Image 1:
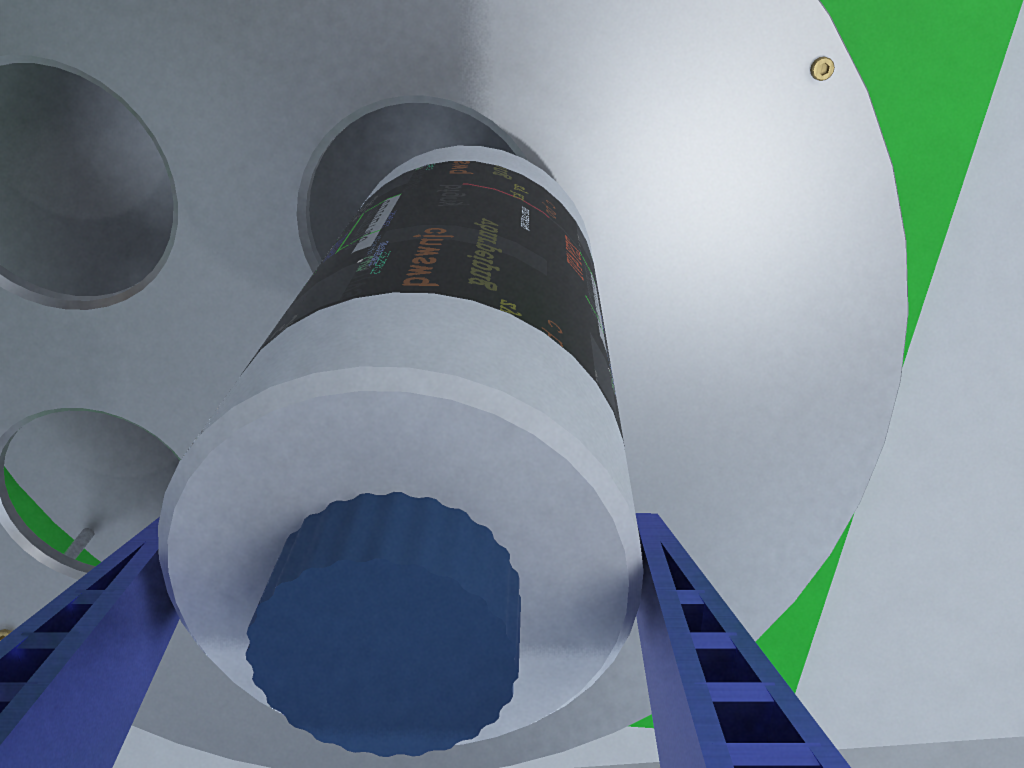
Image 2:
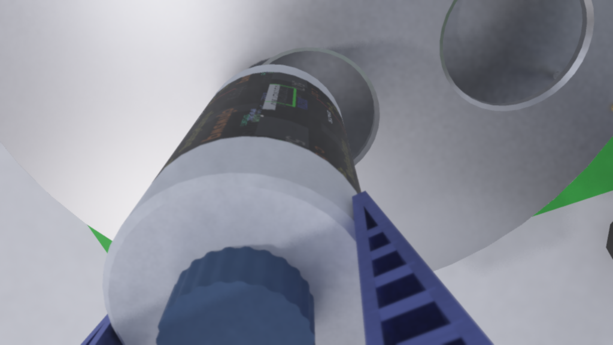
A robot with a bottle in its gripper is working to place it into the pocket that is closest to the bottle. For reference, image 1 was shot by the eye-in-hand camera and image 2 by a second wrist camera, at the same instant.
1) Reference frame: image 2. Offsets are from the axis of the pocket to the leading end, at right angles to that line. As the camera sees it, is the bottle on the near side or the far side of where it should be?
the far side

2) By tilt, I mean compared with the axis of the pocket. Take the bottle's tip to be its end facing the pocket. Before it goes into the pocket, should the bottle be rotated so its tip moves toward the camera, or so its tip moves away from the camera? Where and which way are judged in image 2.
It should be rotated so its tip moves toward the camera.

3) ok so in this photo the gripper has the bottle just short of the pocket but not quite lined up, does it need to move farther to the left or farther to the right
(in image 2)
farther to the right

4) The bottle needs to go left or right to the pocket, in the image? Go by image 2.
Right
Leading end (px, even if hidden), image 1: [471, 266]
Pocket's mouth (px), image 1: [421, 226]
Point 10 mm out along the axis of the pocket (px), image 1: [417, 236]
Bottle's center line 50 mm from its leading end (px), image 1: [453, 349]
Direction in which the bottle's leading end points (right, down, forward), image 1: [0.03, -0.47, 0.88]
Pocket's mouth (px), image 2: [309, 118]
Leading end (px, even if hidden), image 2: [274, 132]
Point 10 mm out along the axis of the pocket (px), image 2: [309, 125]
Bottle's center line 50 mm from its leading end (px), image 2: [266, 176]
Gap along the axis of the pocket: 16.2 mm
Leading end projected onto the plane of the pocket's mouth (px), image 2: [276, 120]
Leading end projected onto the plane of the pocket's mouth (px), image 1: [474, 248]

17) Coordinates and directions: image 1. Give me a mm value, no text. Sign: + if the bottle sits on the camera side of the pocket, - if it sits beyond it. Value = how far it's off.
-1.7
